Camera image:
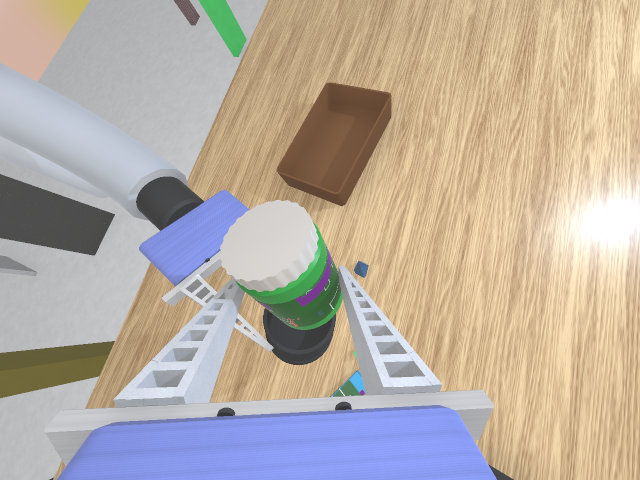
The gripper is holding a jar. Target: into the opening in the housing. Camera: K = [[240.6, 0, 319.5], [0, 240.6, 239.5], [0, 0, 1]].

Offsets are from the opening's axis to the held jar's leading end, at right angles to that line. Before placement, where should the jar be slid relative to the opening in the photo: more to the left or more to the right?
It should be slid more to the left.
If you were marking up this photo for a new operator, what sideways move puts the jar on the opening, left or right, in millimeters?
Left, 6.7 mm
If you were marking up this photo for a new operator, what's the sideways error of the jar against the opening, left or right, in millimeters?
Right, 6.7 mm
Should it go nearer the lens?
Yes
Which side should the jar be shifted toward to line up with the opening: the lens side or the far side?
the lens side
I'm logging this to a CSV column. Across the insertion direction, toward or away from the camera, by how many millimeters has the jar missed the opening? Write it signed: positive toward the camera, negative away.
-5.2
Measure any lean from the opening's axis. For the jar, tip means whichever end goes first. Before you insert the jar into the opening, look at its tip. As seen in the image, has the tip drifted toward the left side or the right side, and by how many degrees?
The right side, 20 degrees
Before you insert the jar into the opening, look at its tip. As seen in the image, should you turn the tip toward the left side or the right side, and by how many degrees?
The left side, 20 degrees
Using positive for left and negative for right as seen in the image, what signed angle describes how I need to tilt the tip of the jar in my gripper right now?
20°
